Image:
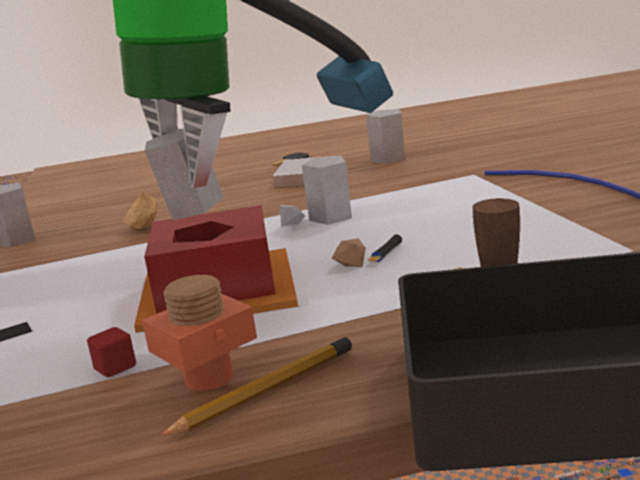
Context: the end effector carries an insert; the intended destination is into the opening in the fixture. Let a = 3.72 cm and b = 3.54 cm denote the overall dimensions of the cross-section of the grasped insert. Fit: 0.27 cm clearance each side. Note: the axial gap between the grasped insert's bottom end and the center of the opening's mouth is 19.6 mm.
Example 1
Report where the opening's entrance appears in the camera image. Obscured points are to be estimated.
(200, 232)
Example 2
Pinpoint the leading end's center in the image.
(195, 206)
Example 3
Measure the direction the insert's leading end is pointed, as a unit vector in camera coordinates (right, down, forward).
[0.29, 0.88, 0.39]
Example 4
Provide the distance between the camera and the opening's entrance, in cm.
54.7 cm
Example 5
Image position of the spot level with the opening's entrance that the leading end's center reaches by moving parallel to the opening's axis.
(200, 234)
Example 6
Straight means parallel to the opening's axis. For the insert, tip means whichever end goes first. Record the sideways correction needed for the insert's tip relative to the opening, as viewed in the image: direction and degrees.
Left, 10°
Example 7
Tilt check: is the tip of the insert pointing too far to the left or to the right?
right
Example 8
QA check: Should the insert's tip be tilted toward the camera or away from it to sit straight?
The tip should be tilted 2° toward the camera.
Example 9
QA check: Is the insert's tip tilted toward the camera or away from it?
The tip is tilted 2° away from the camera.
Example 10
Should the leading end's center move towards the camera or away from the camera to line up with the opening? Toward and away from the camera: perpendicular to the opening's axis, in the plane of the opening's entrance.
away
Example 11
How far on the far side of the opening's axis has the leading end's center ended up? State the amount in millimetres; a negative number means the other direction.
-5.3
